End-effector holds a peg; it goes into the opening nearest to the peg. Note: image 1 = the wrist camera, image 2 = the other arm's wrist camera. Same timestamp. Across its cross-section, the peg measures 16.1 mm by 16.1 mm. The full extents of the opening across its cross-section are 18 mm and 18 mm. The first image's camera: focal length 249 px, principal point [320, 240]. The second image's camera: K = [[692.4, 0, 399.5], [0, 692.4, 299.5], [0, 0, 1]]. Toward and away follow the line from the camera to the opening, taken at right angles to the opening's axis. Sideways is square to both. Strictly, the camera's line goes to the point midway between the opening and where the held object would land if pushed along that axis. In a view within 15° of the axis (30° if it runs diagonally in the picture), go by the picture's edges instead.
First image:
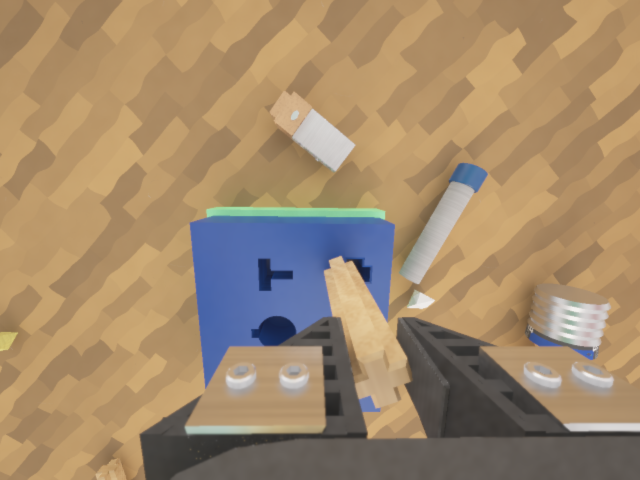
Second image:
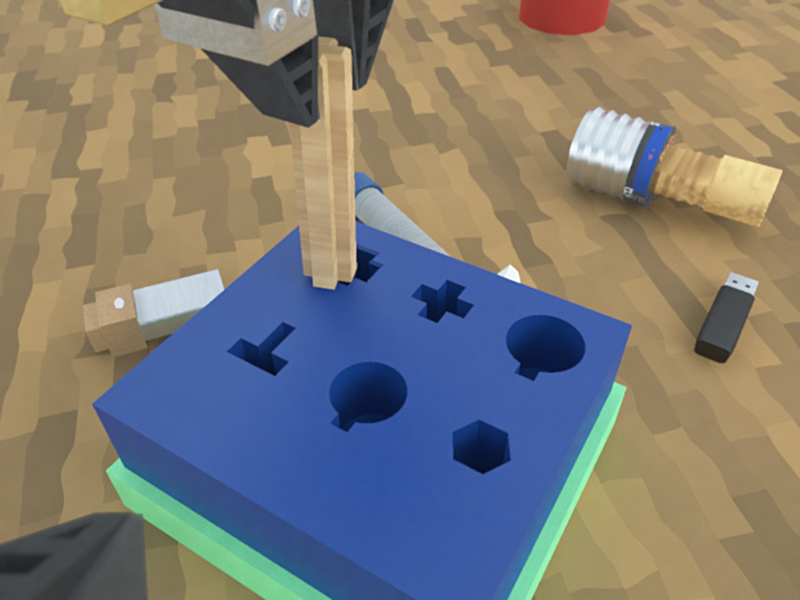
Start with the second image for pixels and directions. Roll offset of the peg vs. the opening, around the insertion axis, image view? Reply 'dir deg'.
ccw 21

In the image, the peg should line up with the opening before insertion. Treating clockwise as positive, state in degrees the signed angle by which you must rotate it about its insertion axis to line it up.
+21°

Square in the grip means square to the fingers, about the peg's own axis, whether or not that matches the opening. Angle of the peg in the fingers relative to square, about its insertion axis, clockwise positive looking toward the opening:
-21°

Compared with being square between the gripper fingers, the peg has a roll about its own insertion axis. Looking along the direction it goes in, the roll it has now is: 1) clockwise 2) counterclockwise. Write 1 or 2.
2

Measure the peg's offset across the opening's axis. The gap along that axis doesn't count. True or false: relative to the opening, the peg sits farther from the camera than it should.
False

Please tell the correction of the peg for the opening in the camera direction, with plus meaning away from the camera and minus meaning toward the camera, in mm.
+5 mm

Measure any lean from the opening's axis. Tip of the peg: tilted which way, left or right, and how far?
2° to the left

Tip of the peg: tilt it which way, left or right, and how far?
2° to the right

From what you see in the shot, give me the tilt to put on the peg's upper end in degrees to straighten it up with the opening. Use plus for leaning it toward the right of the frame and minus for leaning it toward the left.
-2°

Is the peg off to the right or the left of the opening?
It's off to the left.

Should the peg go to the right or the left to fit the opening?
It should go to the right.
